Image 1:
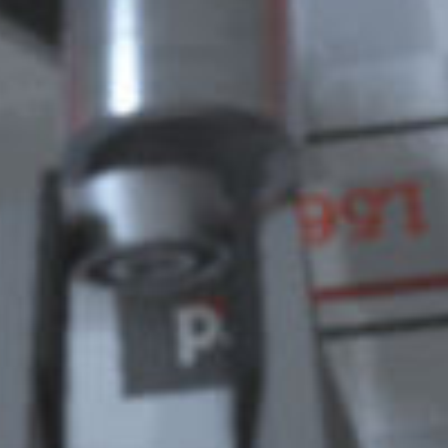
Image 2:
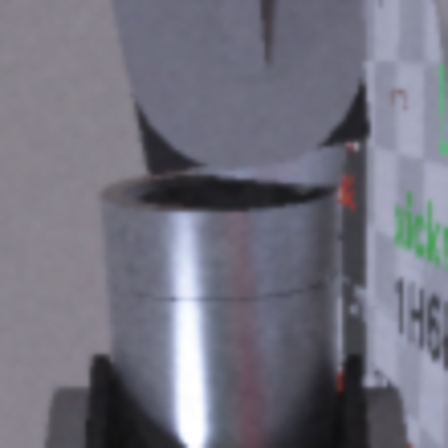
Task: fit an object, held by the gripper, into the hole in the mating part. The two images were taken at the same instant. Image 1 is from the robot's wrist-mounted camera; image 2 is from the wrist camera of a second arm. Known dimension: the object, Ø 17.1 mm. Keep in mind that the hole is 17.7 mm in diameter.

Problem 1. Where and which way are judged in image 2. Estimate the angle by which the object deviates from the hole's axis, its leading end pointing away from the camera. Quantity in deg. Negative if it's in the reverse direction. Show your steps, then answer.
If it were straight, the object would be seen about 80° from end-on
It's seen about 88° from end-on
Its rear end leans 88 - 80 = 8° away from the camera, so its leading end points towards the camera
Answer: -8
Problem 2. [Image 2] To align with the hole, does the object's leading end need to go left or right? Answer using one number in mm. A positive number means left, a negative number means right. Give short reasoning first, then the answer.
Leading end at (258, 177), hole at (219, 188)
Gap along the axis ≈ 1.7 mm
Pushed straight in, it lands at (258, 194)
Its miss has a component of 39.1 px right
Scale that way ≈ 9.7 px/mm
Offset = 39.1 / 9.7 = 4.0 mm
Answer: 4.0
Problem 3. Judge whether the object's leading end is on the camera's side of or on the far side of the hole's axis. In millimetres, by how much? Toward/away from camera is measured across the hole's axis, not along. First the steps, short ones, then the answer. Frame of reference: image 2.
Image 2: leading end at (258, 177), hole at (219, 188)
Image 1: leading end at (142, 199), hole at (181, 166)
Let g be the gap along the axis, d the offset away from image 2's camera, and s the offset to the right in image 2
s ≈ 4.0 mm
In image 2 it looks 1.0 mm out along the axis: 0.98 g + 0.18 d = 1.0
In image 1 it looks -4.1 mm across the axis (right is positive): 1.0 d - 0.07 s = -4.1
Solving: g = 1.7 mm, d = -3.8 mm
Answer: 3.8 mm to the camera's side
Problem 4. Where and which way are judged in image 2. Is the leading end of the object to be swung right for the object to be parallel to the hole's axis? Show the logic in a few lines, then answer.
Leading end at (258, 177)
10 mm back along its center line: (268, 74)
If it were straight, that would be at (256, 74)
The difference has a component of 12.3 px right
At about 10.16 px/mm, that's 12.3 / 10.16 = 1.2 mm
Its rear end leans asin(1.2 / 10) = 7° that way, so its leading end points left
Answer: Yes
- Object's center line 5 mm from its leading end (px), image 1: (149, 243)
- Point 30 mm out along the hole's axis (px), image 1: (186, 445)
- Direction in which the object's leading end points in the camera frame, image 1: [-0.14, -0.94, 0.30]
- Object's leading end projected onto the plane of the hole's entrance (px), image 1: (142, 185)
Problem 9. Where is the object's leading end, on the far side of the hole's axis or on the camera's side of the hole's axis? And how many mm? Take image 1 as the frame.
3.8 mm to the far side
